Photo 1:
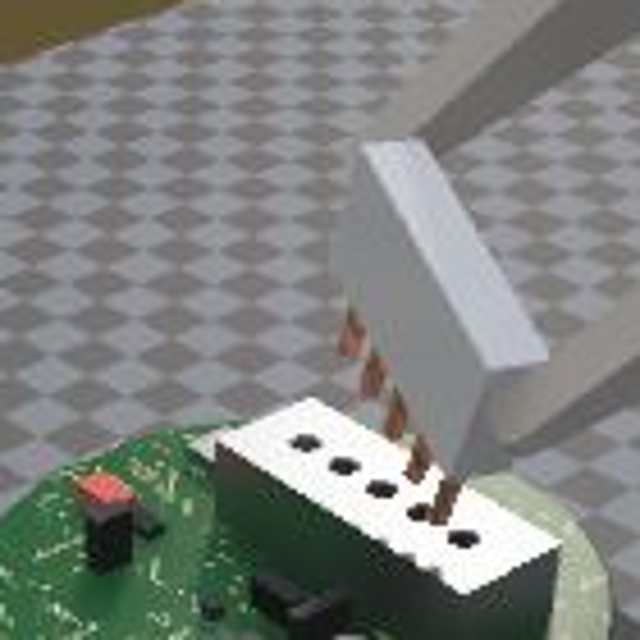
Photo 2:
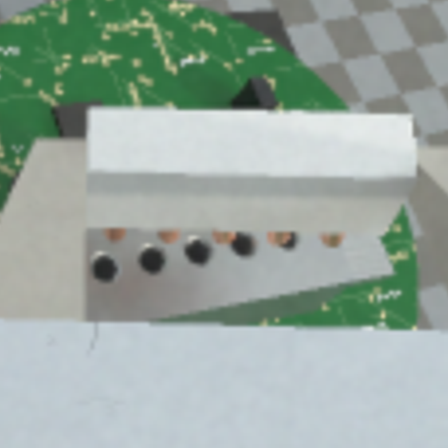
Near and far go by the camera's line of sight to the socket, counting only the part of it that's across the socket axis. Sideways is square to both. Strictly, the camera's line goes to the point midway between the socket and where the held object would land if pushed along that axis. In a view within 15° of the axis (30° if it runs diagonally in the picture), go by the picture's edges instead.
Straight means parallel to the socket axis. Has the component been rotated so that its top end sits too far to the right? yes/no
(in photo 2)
no
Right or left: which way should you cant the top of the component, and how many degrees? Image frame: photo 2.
Right, 10 degrees
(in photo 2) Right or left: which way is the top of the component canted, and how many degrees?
Left, 10 degrees
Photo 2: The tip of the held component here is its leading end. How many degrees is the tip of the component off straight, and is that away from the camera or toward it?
15°, away from the camera
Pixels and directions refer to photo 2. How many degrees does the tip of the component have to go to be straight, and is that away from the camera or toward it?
15°, toward the camera
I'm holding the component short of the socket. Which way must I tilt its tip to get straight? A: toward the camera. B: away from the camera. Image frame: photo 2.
A
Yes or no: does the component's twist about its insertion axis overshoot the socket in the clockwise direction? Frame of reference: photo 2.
Yes
